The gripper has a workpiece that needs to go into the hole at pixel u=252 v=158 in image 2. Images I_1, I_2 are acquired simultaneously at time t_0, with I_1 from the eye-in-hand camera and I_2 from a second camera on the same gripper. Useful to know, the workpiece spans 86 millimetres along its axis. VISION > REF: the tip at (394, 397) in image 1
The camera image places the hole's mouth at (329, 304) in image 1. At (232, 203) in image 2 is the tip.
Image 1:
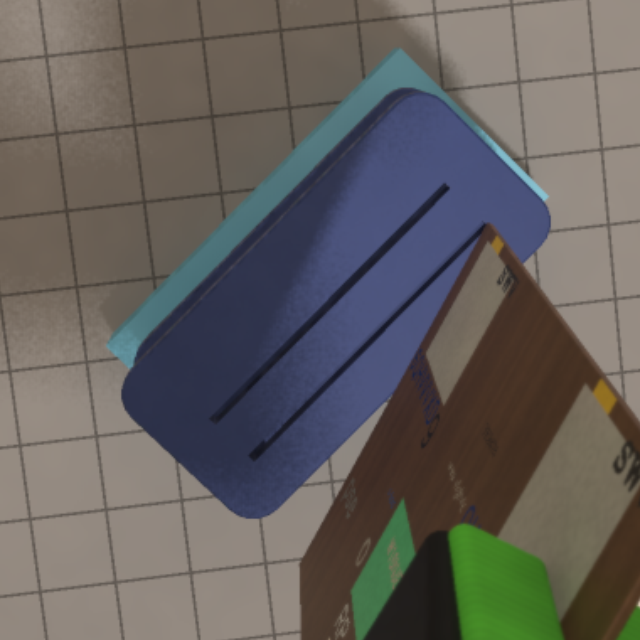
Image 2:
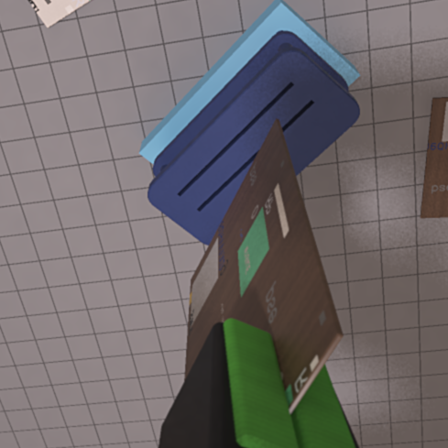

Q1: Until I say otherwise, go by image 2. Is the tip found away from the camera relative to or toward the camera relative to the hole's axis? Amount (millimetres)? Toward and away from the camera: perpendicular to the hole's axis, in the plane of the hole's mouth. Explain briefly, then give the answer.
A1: Tip at (232, 203), hole at (252, 158)
Gap along the axis ≈ 37.0 mm
Pushed straight in, it lands at (230, 145)
Its miss has a component of 14.8 px toward the camera
Scale that way ≈ 2.73 px/mm
Offset = 14.8 / 2.73 = 5.4 mm
Answer: toward, 5.4 mm
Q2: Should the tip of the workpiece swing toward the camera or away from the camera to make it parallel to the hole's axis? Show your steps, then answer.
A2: Tip at (232, 203)
50 mm back along its center line: (239, 317)
If it were straight, that would be at (237, 332)
The difference has a component of 14.1 px toward the camera
At about 3.92 px/mm, that's 14.1 / 3.92 = 3.6 mm
Its rear end leans asin(3.6 / 50) = 4° that way, so its tip points away from the camera
Answer: toward
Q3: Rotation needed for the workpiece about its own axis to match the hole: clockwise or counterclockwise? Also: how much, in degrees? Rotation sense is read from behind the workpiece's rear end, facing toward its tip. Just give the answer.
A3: clockwise, 17°
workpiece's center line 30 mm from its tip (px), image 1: (416, 490)
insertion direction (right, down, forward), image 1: [-0.05, -0.09, 0.99]
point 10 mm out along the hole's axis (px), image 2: (254, 172)
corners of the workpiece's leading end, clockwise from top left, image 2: (273, 122), (276, 123), (195, 276), (192, 275)
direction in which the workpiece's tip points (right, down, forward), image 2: [0.06, -0.36, 0.93]
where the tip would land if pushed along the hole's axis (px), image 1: (373, 334)
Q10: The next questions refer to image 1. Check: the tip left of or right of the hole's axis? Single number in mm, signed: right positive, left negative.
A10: 7.2
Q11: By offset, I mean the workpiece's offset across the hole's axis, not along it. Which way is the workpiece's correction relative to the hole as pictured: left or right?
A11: Left
